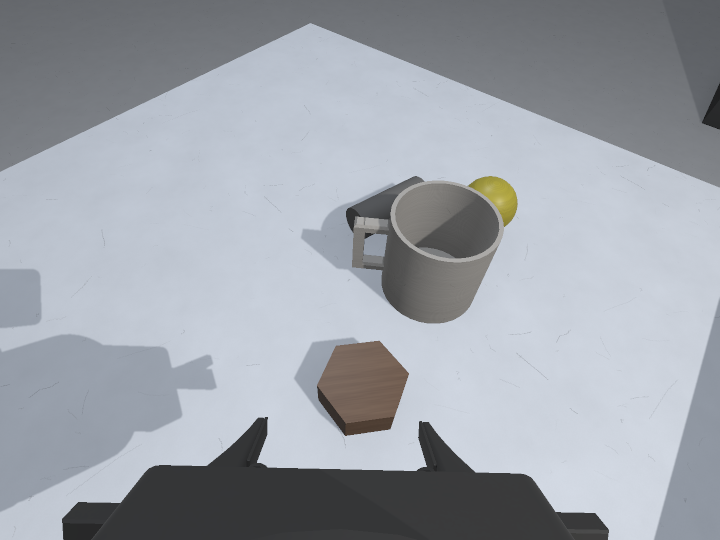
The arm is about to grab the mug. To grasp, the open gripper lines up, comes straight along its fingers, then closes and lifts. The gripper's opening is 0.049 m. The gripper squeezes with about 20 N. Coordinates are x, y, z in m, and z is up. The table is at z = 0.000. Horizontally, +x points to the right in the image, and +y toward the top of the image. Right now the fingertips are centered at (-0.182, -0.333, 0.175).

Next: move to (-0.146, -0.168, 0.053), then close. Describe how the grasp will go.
A finger hits the mug on the way in.

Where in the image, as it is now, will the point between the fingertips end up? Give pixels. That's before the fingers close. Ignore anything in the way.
(391, 262)

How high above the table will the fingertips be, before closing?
0.053 m

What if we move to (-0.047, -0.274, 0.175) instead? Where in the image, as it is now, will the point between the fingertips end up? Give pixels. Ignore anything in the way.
(668, 288)

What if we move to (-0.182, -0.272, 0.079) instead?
(344, 371)

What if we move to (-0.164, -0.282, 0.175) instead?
(392, 296)

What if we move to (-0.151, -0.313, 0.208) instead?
(454, 324)
